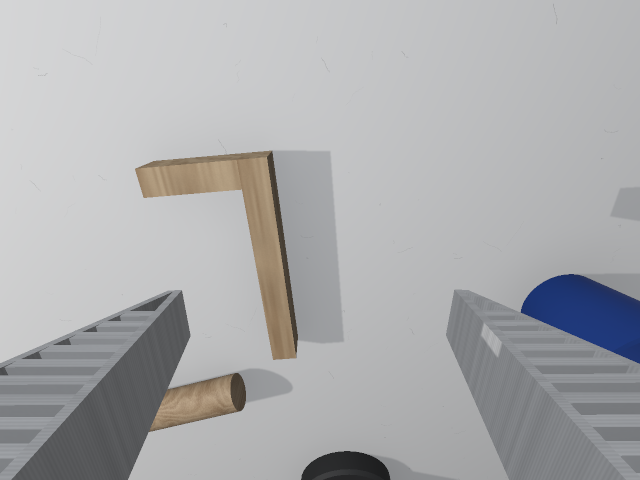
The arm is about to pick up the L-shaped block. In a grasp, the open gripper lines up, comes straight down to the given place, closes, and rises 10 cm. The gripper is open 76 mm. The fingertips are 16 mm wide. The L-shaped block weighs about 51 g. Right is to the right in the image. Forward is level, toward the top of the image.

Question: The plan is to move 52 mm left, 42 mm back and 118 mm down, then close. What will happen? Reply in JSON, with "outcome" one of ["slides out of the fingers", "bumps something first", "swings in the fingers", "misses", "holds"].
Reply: {"outcome": "holds"}

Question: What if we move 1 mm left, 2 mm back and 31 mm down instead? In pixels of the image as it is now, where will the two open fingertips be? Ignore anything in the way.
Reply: (213, 268) and (416, 267)

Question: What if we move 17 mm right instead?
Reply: (247, 313) and (510, 312)

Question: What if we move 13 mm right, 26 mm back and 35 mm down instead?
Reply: (258, 315) and (441, 315)

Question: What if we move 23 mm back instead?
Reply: (197, 373) and (438, 372)

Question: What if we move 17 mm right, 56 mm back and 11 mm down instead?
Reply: (263, 416) and (460, 416)

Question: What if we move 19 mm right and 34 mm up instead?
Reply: (219, 416) and (605, 415)

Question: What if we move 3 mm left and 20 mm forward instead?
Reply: (162, 252) and (449, 252)

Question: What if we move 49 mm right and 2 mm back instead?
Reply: (357, 317) and (618, 317)
